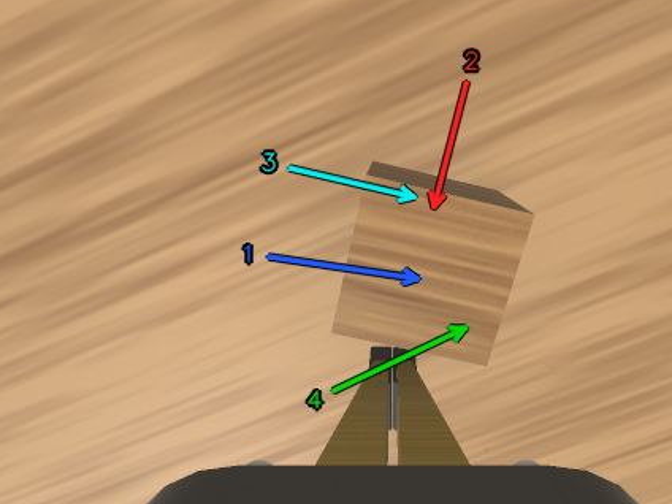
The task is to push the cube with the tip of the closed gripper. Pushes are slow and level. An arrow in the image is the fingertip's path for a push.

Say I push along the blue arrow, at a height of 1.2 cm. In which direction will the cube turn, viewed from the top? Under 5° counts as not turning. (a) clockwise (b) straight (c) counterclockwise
c
